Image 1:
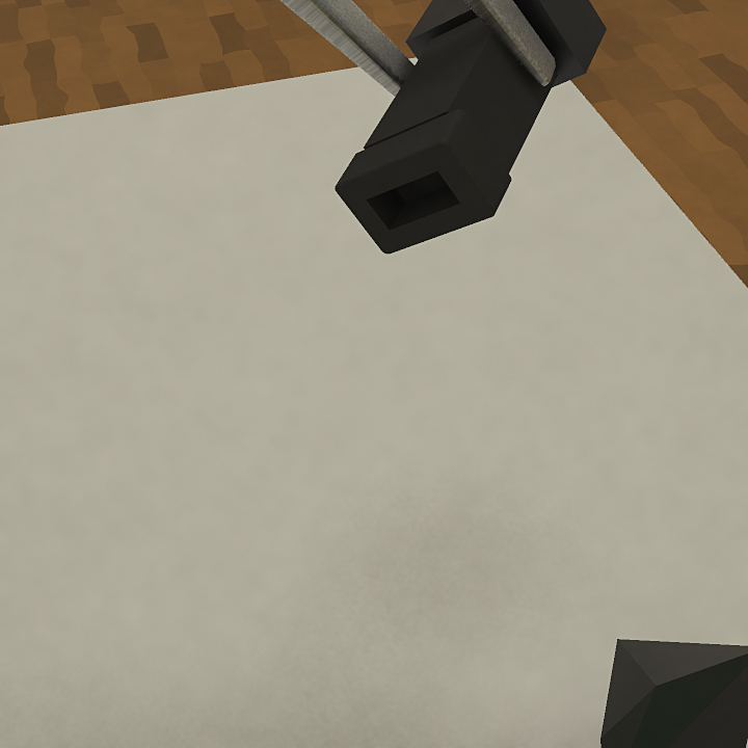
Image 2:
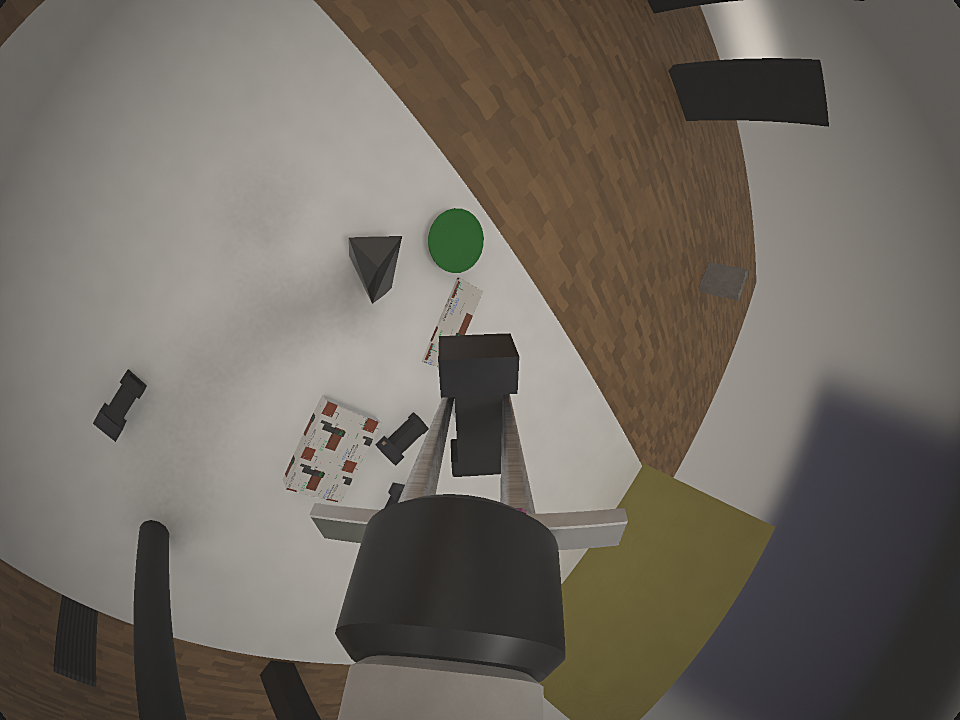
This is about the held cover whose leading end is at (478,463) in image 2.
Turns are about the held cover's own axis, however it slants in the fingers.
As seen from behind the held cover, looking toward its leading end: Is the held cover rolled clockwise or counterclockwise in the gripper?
counterclockwise
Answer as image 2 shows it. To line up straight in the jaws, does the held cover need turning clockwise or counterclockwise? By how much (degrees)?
clockwise, 8 degrees
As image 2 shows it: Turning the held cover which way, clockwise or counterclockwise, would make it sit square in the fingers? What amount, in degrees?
clockwise, 8 degrees
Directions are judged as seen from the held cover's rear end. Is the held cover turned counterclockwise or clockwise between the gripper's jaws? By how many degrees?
counterclockwise, 8 degrees
